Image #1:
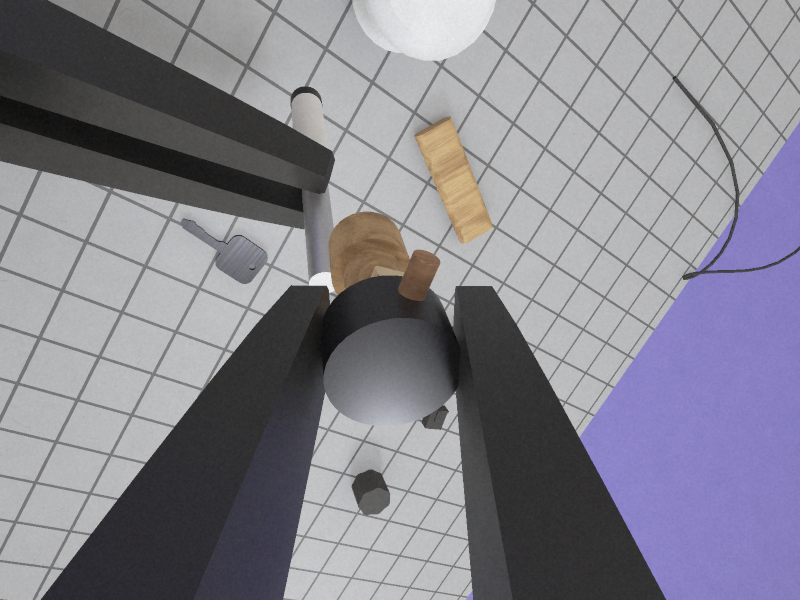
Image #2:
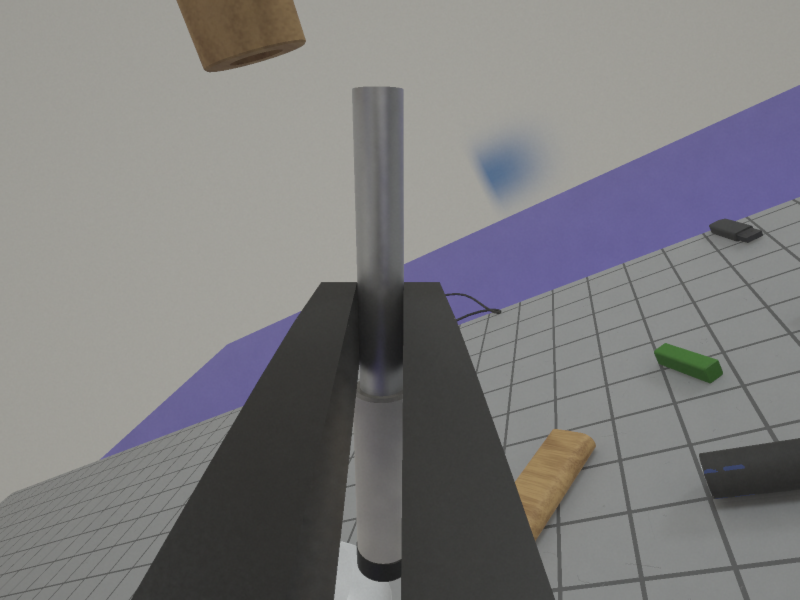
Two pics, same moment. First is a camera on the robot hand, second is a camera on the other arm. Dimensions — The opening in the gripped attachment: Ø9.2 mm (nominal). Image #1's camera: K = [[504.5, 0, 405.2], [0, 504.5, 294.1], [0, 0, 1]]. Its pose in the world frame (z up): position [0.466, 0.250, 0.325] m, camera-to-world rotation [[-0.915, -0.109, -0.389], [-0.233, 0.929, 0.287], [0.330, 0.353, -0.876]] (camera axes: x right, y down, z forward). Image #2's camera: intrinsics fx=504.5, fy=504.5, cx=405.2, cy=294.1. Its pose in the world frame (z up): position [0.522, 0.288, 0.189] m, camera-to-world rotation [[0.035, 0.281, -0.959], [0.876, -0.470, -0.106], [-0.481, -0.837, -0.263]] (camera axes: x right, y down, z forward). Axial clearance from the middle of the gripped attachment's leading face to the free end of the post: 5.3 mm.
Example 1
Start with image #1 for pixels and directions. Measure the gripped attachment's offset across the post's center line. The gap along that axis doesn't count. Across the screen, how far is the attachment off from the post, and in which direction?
11 mm to the right
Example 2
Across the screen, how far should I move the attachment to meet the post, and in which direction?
11 mm to the left
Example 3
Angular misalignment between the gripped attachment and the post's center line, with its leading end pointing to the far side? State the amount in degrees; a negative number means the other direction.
16.9
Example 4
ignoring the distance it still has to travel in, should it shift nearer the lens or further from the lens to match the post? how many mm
further from the lens, 17 mm
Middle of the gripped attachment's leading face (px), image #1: (365, 245)
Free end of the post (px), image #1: (325, 283)
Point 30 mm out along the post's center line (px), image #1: (334, 379)
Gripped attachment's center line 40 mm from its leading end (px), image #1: (389, 351)
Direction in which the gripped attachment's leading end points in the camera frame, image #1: [-0.17, -0.54, 0.83]
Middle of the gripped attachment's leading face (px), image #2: (256, 57)
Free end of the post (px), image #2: (377, 89)
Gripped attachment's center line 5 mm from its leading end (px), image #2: (244, 25)
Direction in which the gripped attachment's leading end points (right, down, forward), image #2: [0.27, 0.89, 0.38]
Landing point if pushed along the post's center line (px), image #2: (259, 91)
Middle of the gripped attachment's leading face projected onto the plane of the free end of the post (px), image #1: (362, 230)
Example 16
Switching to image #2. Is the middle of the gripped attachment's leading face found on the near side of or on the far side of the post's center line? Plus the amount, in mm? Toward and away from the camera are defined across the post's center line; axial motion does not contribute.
Far side, 7 mm
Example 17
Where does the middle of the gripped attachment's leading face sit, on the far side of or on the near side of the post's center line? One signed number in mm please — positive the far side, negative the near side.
7
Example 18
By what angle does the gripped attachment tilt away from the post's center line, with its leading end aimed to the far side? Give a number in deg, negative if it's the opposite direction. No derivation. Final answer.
4.3
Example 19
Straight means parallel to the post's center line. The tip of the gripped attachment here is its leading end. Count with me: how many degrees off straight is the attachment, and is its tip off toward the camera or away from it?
4.3 degrees, away from the camera.
